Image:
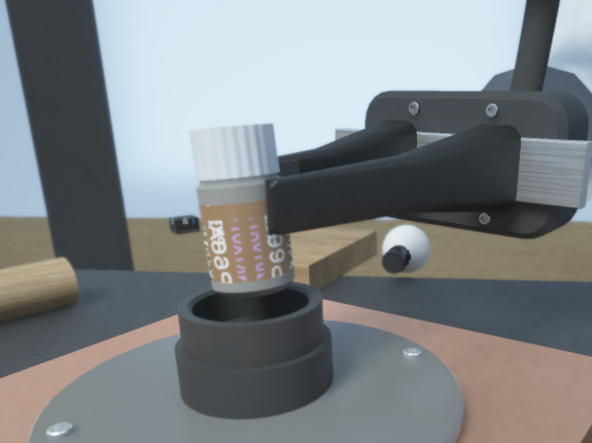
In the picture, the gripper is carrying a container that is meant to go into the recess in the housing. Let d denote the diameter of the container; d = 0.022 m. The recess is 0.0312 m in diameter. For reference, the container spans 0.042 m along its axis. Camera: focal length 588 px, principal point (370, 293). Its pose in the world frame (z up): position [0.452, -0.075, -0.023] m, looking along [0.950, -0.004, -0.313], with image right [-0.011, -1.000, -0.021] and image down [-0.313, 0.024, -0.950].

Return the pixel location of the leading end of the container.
(255, 288)

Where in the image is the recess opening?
(251, 300)

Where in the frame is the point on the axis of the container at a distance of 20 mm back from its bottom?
(244, 214)

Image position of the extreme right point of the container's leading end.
(288, 284)

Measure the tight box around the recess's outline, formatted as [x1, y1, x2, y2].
[191, 283, 308, 320]

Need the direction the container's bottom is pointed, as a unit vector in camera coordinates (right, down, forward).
[0.09, 0.96, 0.26]

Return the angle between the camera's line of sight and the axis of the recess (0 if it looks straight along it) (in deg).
71.7

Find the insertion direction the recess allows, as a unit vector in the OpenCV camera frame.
[0.02, 0.95, 0.31]

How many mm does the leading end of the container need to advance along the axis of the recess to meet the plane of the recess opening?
3 mm

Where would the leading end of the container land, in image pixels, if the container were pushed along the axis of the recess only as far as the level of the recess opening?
(256, 299)

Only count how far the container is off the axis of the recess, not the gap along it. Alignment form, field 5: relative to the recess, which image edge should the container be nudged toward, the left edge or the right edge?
Left edge

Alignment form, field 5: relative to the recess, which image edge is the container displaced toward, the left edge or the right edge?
Right edge

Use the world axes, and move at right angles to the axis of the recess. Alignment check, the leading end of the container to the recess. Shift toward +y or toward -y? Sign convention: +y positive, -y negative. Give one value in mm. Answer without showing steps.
1

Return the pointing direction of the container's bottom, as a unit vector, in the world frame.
[-0.05, -0.07, -1.00]

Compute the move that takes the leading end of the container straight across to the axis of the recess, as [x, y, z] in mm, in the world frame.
[-0.7, 1.3, 0.0]

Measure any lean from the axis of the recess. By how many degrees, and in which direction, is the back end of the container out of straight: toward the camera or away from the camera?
3.9°, away from the camera

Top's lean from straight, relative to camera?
3.9° away from the camera.

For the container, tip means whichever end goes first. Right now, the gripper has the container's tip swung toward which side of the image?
Right

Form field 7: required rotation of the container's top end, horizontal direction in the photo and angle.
Right, 3.2°

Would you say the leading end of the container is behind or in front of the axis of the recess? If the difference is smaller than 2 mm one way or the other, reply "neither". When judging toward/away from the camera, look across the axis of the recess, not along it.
neither

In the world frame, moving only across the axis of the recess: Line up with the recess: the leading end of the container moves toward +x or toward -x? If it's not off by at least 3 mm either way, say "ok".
ok
